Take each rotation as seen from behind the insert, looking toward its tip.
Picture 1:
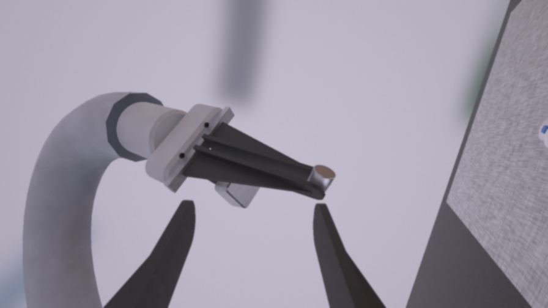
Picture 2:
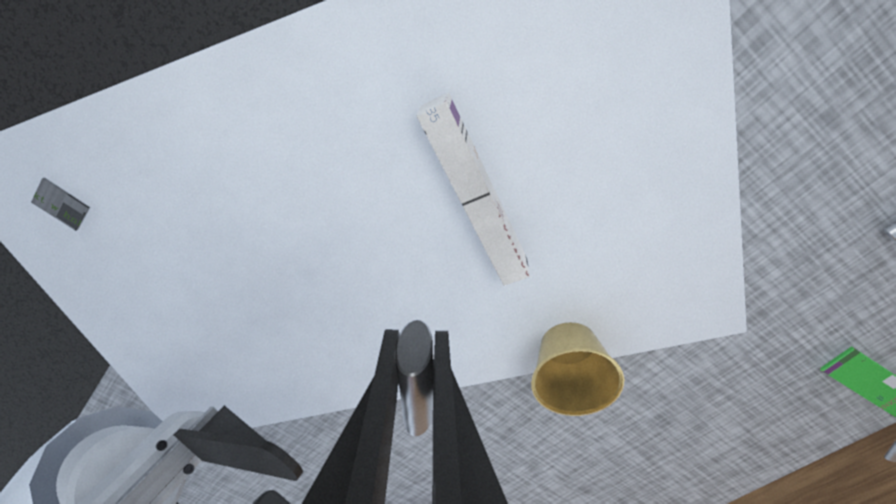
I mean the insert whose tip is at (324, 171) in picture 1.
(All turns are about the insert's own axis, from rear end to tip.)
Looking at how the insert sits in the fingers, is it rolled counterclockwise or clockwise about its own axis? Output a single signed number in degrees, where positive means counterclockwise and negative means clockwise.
-4

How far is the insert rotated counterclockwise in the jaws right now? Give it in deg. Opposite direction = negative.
-4
